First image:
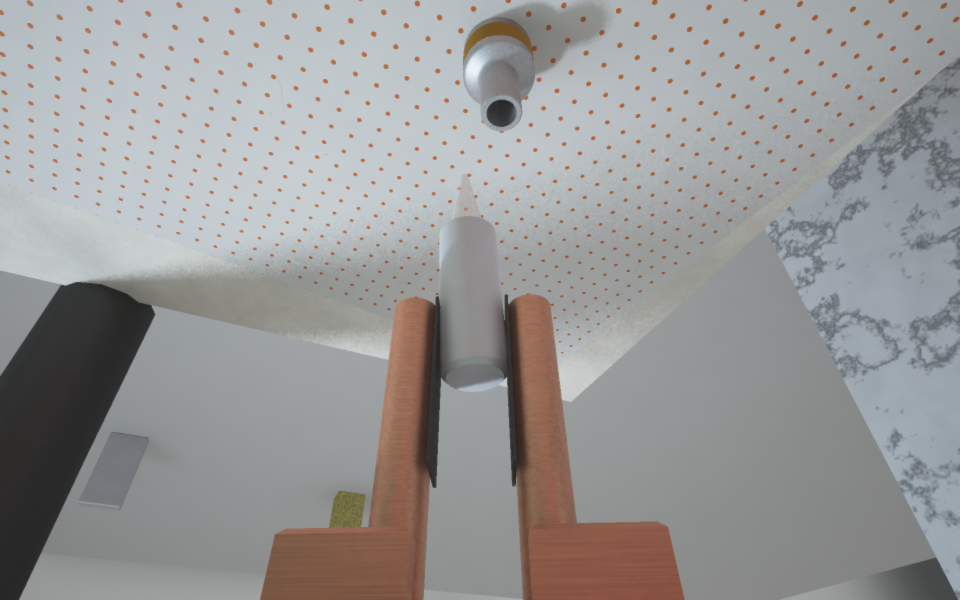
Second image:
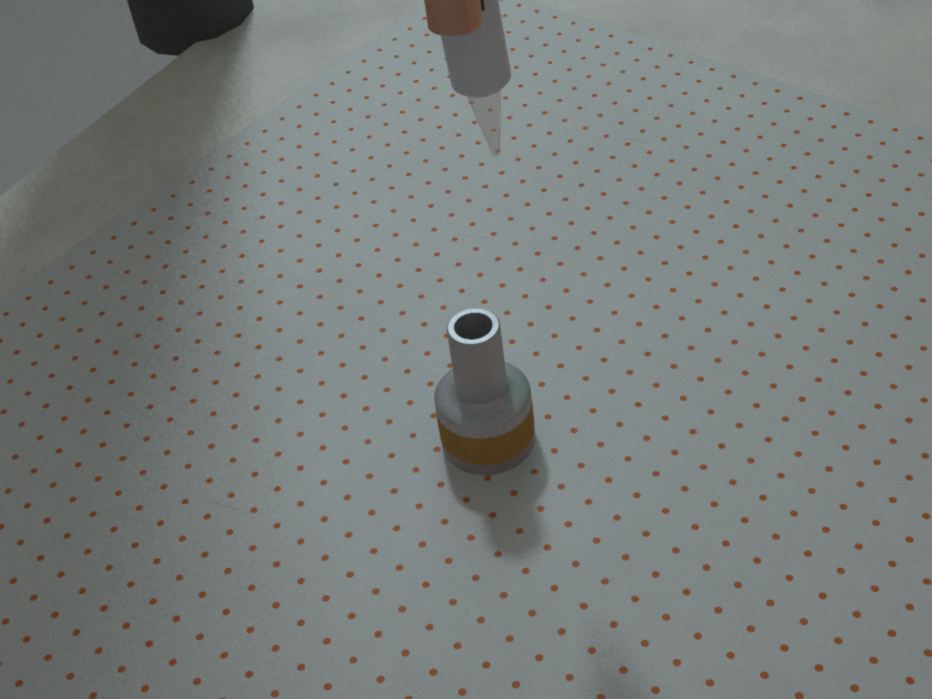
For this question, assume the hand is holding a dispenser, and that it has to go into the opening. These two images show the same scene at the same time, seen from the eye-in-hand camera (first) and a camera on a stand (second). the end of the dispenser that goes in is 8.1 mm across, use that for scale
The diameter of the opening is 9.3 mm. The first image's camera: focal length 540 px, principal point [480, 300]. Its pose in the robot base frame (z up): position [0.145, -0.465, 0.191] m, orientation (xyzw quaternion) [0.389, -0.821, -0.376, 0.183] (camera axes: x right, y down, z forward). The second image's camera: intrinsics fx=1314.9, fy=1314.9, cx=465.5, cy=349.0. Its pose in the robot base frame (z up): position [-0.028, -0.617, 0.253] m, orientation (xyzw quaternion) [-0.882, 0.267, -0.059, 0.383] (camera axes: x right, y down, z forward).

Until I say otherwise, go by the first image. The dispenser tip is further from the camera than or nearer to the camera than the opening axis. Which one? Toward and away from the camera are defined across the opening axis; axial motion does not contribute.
Nearer

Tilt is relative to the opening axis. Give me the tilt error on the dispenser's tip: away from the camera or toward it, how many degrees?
Toward the camera, 4°

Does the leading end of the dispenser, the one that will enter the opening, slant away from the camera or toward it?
toward
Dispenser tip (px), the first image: [464, 176]
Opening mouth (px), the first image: [501, 113]
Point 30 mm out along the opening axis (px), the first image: [505, 173]
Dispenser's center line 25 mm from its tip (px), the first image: [468, 252]
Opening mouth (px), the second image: [473, 325]
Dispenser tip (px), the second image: [496, 154]
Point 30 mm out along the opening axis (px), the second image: [460, 227]
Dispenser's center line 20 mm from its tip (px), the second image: [481, 78]
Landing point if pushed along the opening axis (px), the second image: [510, 295]
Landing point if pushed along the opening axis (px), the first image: [466, 89]

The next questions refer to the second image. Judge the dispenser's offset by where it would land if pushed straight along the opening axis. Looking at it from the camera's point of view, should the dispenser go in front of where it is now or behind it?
front

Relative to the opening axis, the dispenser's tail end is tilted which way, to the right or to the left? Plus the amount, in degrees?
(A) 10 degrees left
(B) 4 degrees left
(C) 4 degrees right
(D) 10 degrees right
B

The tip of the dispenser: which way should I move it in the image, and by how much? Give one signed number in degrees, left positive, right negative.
4°
